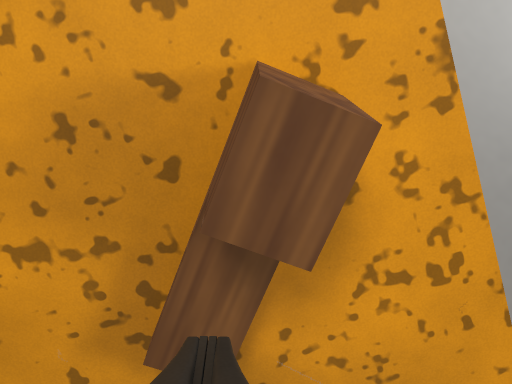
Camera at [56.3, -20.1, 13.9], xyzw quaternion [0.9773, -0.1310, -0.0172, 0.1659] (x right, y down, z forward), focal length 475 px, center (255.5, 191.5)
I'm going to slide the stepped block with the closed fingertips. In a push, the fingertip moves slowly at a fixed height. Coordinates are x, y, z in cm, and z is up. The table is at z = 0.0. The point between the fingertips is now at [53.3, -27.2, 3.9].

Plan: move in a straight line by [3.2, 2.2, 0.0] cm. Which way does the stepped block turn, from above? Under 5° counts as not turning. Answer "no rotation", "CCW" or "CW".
CCW

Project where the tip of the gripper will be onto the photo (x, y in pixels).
[311, 244]

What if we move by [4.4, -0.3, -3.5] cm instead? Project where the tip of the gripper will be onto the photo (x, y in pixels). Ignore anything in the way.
[353, 257]

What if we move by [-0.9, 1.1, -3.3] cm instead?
[180, 263]

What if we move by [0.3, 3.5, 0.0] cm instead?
[177, 225]

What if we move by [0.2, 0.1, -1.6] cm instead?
[218, 310]
